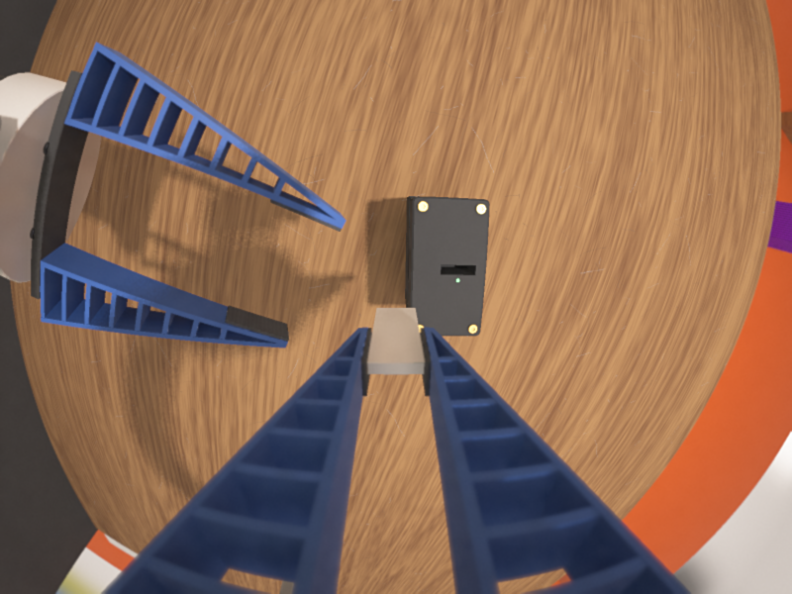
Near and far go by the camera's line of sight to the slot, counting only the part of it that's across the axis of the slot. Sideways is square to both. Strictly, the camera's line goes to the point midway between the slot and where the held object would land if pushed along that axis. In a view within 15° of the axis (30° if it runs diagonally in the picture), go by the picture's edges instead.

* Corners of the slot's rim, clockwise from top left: [441, 264], [475, 265], [475, 275], [440, 274]
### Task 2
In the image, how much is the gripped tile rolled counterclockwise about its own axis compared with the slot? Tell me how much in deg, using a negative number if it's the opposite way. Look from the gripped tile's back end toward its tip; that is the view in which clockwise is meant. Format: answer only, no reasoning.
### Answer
0.6
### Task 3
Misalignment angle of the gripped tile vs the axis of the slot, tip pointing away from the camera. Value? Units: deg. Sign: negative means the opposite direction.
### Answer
0.0
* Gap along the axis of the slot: 25.5 mm
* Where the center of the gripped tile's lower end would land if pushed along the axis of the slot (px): [396, 297]
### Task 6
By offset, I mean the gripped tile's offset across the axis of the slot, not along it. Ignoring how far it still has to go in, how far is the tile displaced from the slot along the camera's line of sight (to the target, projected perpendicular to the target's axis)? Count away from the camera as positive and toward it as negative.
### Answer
+2.2 mm
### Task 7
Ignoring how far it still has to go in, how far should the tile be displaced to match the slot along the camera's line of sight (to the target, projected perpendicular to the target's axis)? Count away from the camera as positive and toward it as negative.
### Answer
-2.2 mm
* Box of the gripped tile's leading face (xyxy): [376, 307, 415, 316]
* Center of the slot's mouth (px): [458, 270]
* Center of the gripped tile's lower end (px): [396, 311]
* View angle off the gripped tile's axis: 19.3°
